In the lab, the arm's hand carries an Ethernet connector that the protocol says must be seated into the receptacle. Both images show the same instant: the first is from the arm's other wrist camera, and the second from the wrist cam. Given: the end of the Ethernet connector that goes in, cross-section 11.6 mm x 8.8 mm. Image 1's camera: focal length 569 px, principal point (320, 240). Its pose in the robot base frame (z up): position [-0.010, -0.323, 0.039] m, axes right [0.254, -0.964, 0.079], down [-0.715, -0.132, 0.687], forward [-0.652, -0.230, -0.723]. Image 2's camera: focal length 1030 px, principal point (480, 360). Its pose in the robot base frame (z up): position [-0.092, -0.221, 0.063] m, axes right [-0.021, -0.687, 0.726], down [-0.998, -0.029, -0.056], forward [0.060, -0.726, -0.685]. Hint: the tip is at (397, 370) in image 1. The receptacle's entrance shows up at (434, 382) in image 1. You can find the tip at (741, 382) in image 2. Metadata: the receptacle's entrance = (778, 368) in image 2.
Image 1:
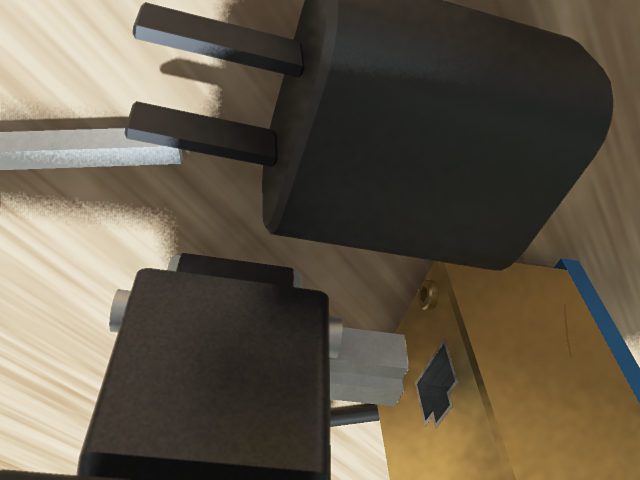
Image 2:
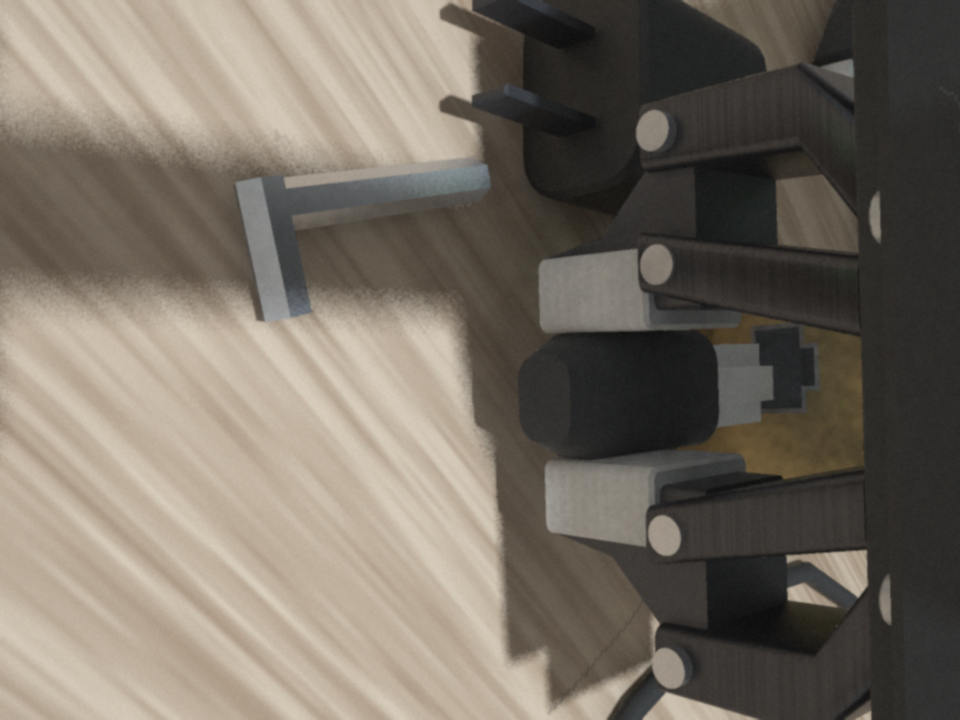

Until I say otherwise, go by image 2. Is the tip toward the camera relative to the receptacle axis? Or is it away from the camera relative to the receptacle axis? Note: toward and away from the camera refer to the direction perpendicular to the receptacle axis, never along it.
Away
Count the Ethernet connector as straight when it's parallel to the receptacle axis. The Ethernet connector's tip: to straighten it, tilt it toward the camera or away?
Away, by 4°.
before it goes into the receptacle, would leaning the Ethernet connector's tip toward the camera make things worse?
yes
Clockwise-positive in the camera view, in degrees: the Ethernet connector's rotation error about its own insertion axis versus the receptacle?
3°
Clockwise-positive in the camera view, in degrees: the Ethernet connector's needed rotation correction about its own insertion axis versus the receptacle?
-3°
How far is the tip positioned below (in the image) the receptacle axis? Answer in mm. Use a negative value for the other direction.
2
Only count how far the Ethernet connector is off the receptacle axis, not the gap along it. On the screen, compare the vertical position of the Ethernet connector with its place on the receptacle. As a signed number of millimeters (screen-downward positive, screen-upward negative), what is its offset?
+2 mm
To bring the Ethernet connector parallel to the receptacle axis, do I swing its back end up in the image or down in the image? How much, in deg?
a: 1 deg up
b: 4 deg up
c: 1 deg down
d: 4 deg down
b
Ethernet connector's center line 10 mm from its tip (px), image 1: (340, 363)
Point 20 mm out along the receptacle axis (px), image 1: (320, 373)
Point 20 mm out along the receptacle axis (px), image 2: (709, 365)
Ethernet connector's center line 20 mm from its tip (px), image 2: (659, 389)
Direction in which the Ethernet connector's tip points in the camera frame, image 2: [0.74, -0.03, 0.67]
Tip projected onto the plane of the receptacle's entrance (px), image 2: (759, 382)
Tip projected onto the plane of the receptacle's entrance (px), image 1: (426, 372)
